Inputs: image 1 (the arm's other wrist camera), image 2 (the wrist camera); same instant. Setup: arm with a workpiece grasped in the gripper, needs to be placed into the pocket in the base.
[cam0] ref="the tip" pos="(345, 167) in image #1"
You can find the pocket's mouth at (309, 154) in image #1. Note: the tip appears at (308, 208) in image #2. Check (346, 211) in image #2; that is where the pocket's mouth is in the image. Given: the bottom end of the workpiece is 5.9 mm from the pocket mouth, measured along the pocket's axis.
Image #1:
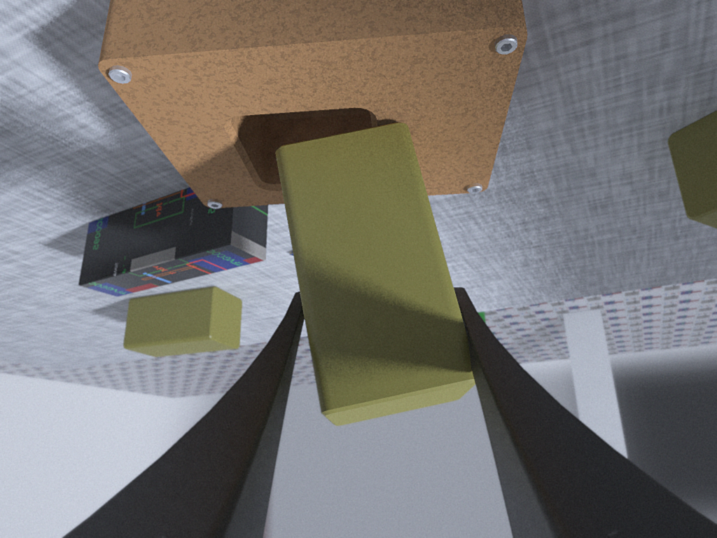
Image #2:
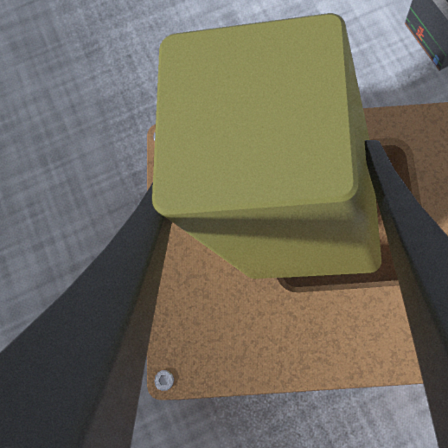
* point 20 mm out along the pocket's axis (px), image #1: (309, 204)
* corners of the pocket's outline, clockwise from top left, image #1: (226, 120), (369, 110), (378, 182), (262, 189)
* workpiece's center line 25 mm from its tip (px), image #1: (359, 230)
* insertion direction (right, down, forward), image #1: [-0.02, -0.93, 0.36]
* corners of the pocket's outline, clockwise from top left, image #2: (272, 151), (405, 142), (427, 277), (282, 287)
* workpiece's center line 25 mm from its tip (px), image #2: (296, 186)
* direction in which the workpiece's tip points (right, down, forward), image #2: [0.23, 0.39, 0.89]
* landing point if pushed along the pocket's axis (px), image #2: (308, 212)
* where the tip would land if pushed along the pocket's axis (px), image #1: (345, 153)
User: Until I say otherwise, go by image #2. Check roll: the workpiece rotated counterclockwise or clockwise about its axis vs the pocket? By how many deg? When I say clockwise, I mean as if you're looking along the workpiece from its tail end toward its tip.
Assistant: 3° clockwise
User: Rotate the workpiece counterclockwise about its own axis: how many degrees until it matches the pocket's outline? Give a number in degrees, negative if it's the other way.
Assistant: 3
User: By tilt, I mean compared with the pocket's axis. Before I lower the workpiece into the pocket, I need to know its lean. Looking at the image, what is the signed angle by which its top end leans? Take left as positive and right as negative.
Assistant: 11°
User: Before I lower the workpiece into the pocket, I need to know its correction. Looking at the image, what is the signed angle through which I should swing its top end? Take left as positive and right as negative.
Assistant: -11°
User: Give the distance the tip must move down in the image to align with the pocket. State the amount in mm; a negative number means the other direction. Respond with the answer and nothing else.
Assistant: -0.2
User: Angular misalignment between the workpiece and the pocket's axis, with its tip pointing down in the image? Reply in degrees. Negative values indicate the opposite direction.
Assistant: 0
